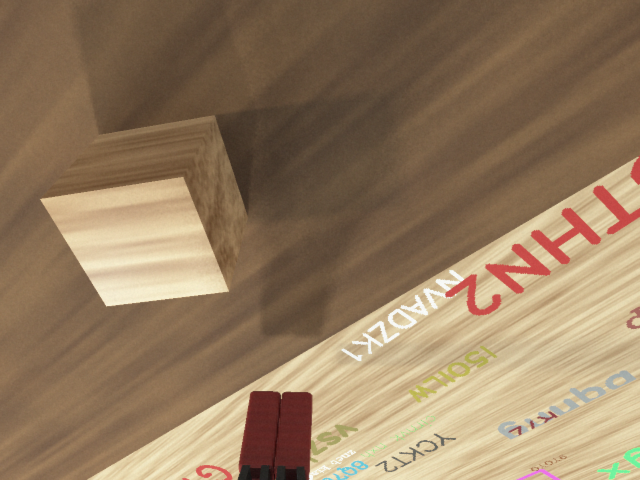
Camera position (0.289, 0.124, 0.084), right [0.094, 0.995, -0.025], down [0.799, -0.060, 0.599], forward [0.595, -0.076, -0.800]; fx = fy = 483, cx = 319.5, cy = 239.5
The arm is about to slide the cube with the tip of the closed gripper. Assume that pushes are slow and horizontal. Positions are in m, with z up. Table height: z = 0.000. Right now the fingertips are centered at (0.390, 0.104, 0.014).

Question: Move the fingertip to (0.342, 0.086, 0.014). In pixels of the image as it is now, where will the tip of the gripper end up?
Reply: (152, 252)

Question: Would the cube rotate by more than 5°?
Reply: Yes

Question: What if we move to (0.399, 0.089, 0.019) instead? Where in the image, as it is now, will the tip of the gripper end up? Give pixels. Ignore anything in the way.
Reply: (227, 443)

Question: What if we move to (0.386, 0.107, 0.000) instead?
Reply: (297, 346)
